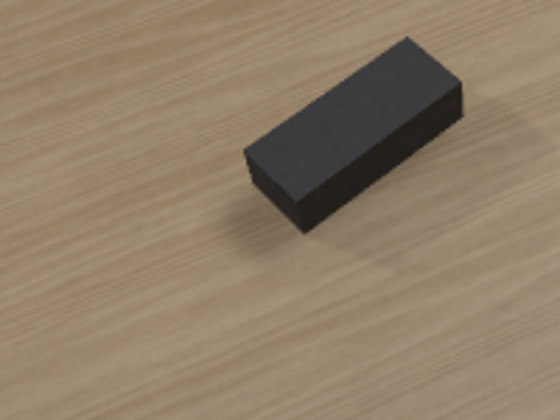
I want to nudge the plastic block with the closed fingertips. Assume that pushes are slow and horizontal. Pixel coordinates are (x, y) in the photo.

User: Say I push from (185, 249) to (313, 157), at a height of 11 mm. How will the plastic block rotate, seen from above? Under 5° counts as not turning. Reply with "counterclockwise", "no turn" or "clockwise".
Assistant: no turn
